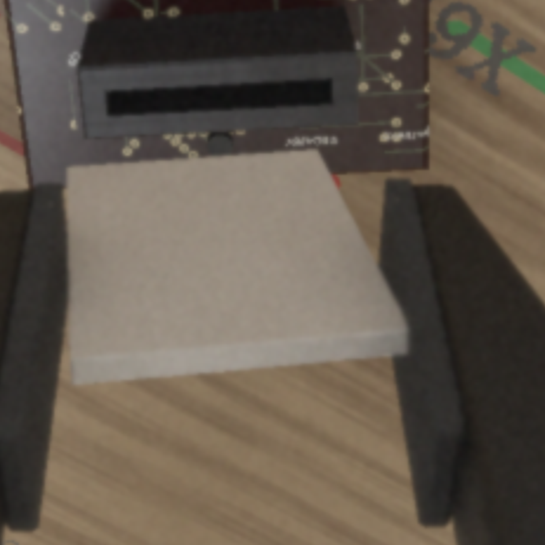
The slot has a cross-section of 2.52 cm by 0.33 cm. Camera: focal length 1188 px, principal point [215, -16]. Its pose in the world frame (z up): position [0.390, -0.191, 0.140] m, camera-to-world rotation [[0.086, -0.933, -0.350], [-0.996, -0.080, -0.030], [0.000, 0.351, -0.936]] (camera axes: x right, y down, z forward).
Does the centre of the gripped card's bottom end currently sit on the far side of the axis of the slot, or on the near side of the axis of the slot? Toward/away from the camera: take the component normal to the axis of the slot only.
Near side
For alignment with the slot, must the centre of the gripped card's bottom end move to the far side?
Yes
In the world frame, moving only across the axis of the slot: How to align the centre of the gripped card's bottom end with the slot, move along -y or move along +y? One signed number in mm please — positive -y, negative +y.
2.6
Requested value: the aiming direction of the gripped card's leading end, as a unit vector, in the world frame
[-0.09, 0.12, -0.99]
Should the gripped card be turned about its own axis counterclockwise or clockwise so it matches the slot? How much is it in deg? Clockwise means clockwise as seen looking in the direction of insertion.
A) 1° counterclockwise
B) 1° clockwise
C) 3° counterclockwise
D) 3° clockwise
C
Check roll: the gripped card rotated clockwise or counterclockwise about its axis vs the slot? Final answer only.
Clockwise
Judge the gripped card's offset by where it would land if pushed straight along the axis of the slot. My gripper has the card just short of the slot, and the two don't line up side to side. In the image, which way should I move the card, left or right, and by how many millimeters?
Right, 2.5 mm
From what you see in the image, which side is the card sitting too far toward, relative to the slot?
The left
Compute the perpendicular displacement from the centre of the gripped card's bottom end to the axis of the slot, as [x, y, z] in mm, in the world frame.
[-1.1, -2.6, 0.0]
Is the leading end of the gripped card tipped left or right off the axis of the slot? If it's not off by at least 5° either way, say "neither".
Left
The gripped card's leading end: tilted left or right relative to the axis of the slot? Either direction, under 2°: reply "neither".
Left
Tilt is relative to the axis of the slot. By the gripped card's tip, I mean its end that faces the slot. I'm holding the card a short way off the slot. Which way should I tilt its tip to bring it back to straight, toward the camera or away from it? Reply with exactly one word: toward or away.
toward
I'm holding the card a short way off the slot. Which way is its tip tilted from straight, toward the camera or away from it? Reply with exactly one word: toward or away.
away
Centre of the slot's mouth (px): [219, 97]
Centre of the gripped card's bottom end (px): [193, 167]
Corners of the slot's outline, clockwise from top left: [104, 90], [332, 78], [333, 104], [106, 117]
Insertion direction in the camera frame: [0.00, -0.35, 0.94]
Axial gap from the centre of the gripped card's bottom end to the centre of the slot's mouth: 17.9 mm
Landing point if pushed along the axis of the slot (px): [196, 86]
